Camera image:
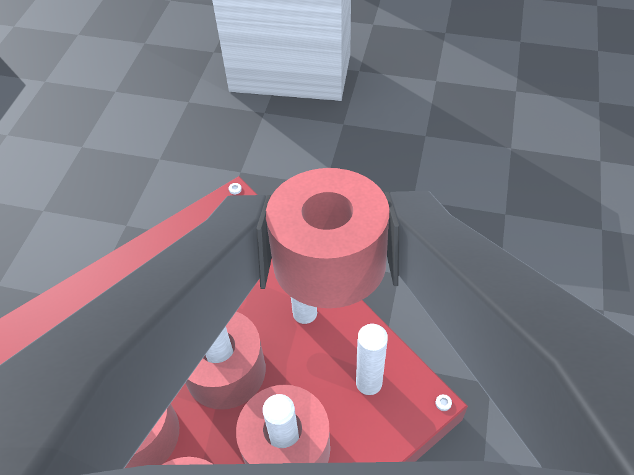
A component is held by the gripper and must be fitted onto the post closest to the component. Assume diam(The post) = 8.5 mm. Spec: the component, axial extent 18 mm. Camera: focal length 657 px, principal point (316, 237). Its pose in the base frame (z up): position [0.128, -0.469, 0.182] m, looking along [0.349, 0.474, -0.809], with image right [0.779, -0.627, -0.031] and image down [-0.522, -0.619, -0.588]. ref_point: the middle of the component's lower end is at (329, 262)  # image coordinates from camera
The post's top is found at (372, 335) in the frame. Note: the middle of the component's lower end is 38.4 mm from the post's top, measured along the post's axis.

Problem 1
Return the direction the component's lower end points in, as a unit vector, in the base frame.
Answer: [-0.04, -0.07, -1.00]
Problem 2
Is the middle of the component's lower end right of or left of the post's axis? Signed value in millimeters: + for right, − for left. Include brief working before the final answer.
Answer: Lower end at (329, 262), post at (372, 335)
Gap along the axis ≈ 38.4 mm
Pushed straight on, it lands at (331, 337)
Its miss has a component of 40.9 px left
Scale that way ≈ 3.54 px/mm
Offset = 40.9 / 3.54 = 11.6 mm
So: -11.6
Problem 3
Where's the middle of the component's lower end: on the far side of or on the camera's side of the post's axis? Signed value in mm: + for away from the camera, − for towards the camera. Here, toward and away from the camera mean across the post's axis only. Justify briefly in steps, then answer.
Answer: Lower end at (329, 262), post at (372, 335)
Gap along the axis ≈ 38.4 mm
Pushed straight on, it lands at (331, 337)
Its miss has a component of 3.9 px towards the camera
Scale that way ≈ 3.17 px/mm
Offset = 3.9 / 3.17 = 1.2 mm
So: -1.2
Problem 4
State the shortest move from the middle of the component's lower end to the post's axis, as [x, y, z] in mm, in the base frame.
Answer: [9.4, -6.8, 0.0]
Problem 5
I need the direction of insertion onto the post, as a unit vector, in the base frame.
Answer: [0.00, 0.00, -1.00]
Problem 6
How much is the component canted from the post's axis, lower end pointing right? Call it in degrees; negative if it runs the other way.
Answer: +1
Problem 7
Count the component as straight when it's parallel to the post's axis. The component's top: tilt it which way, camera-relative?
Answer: Toward the camera.
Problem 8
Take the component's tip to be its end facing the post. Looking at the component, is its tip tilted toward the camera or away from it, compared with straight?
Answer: toward
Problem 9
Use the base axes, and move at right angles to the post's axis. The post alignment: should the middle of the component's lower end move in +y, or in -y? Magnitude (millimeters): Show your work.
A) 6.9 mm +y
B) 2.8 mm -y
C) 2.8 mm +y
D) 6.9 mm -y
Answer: Move right ≈ 11.6 mm, along [0.74, -0.67, 0.00]
Move away from the camera ≈ 1.2 mm, along [0.67, 0.74, 0.00]
y: 11.6 × -0.67 + 1.2 × 0.74 = -6.9 mm
So: D
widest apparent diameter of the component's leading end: 113 px
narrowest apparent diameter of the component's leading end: 88 px
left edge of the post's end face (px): (361, 335)
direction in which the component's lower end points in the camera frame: [0.04, 0.65, 0.76]
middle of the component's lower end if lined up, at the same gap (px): (378, 259)
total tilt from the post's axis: 5°
